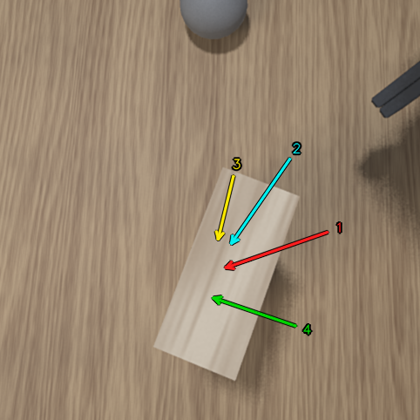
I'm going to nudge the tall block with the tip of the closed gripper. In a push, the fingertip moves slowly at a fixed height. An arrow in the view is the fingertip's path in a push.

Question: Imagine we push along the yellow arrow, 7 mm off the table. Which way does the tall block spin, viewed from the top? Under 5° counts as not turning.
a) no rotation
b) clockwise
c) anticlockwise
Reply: a
